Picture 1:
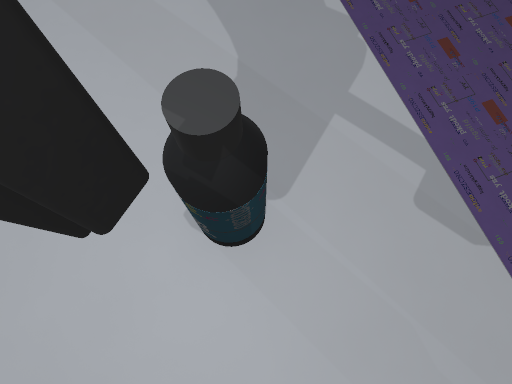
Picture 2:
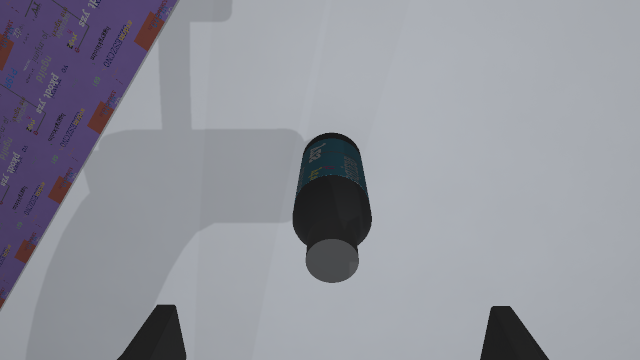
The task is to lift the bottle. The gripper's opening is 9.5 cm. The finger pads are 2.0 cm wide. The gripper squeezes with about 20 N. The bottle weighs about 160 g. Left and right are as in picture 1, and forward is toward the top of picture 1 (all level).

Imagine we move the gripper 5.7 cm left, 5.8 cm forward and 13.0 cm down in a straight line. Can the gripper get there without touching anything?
Yes
